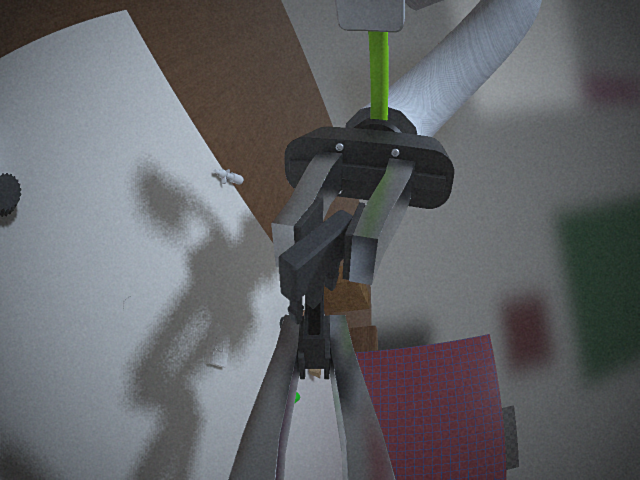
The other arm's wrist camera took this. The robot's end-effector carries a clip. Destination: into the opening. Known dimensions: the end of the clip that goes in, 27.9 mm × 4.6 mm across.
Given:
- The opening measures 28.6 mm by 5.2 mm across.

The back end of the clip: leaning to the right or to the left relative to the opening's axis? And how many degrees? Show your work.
Leading end at (313,302)
30 mm back along its center line: (318,257)
If it were straight, that would be at (312,244)
The difference has a component of 5.5 px to the right
At about 2.84 px/mm, that's 5.5 / 2.84 = 1.9 mm
Its back end leans asin(1.9 / 30) = 4° that way, so its leading end points to the left
=> Right, 4°
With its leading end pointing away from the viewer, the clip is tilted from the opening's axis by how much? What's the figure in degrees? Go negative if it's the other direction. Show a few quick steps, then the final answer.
If it were straight, the clip would be seen about 44° from end-on
It's seen about 31° from end-on
Its back end leans 44 - 31 = 13° toward the viewer, so its leading end points away from the viewer
=> 13
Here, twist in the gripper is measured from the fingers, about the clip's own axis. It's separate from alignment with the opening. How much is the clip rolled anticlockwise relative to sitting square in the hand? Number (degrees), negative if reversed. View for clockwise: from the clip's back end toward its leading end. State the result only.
-23
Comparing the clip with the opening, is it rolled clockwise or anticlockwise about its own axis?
Clockwise
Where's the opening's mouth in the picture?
(314,309)
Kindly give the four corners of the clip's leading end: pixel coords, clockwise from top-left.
(289,318), (327,282), (335,287), (297,325)
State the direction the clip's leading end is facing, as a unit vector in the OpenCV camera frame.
[-0.07, 0.69, 0.72]
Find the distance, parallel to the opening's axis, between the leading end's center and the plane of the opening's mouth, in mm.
4.0 mm
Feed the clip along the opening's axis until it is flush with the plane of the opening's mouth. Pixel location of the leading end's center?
(313,308)
